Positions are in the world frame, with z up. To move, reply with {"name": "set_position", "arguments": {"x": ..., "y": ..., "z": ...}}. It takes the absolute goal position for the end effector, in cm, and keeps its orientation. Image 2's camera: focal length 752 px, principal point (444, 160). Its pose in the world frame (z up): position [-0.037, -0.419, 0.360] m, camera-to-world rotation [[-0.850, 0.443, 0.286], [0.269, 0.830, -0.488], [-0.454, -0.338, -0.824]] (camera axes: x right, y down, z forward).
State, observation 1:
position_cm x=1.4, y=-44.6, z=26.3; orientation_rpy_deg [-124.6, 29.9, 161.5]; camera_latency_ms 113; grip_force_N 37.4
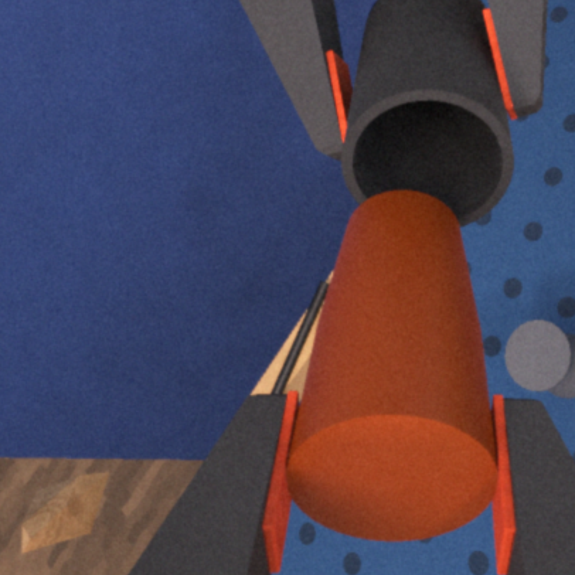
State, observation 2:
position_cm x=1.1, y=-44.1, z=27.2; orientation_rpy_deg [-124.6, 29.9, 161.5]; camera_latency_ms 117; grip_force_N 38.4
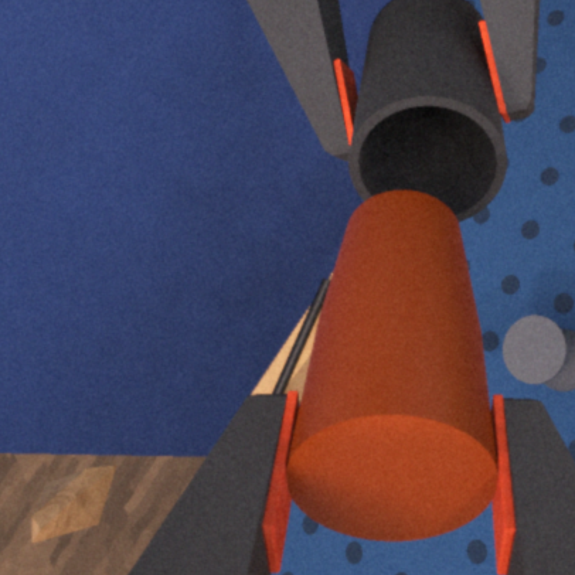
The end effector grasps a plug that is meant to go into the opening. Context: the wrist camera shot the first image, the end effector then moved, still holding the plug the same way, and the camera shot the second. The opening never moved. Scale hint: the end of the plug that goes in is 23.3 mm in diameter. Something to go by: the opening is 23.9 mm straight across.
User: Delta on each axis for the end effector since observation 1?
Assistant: x=-0.3, y=0.5, z=0.9
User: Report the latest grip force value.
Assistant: 38.4 N
